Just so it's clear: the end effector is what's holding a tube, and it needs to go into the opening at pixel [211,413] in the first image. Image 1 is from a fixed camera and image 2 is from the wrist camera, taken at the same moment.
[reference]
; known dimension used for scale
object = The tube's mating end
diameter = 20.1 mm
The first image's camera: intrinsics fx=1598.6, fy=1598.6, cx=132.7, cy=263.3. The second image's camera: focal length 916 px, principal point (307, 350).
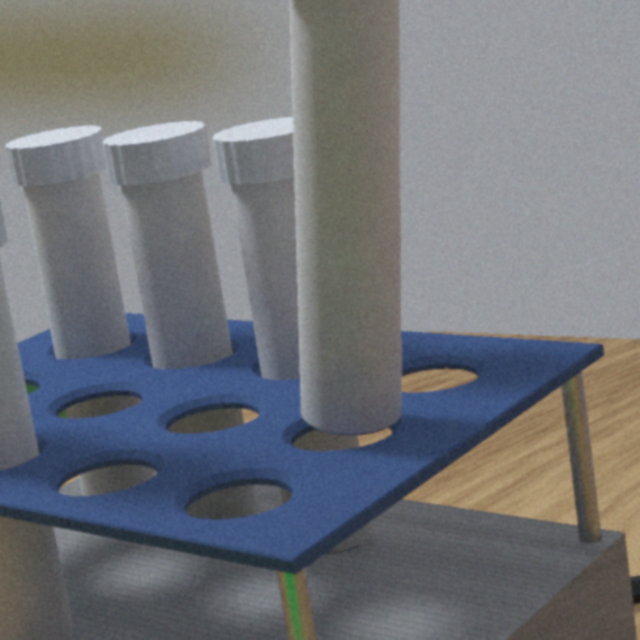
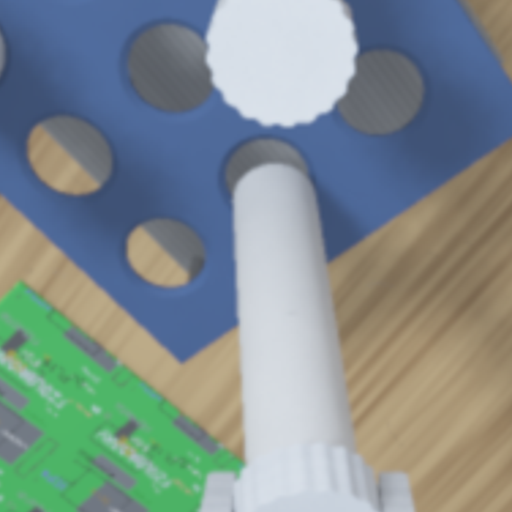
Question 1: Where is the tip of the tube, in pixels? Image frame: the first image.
(351, 415)

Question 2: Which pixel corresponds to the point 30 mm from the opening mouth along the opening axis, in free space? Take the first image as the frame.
(188, 281)

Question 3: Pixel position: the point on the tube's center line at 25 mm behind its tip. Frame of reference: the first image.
(349, 300)

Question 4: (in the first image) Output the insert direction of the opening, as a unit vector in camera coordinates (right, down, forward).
[0.17, 0.96, 0.22]

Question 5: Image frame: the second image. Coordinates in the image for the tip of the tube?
(274, 197)

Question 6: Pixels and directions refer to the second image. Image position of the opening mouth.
(171, 72)

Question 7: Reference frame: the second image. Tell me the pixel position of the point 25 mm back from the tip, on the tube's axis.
(280, 259)

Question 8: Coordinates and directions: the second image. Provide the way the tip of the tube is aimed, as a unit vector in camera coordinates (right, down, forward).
[-0.09, -0.68, 0.73]

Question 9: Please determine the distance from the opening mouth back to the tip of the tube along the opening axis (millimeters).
3.2 mm

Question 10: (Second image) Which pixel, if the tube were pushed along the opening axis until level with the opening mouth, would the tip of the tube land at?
(274, 191)

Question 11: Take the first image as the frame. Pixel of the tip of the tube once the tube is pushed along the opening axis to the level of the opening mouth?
(353, 430)

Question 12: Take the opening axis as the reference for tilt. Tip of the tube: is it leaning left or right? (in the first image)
Left.

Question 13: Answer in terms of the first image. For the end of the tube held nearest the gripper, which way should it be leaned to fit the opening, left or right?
left

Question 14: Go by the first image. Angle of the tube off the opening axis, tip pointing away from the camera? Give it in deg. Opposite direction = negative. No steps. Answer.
7

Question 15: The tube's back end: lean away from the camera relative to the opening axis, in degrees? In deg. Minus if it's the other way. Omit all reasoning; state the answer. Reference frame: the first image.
-7

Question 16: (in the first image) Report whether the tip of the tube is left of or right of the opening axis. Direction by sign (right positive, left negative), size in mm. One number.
28.8

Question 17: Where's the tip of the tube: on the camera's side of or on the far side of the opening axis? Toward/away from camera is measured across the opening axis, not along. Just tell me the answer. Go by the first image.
Camera's side

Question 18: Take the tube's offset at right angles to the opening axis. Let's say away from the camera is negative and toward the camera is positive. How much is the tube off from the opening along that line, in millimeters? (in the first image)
+24.4 mm
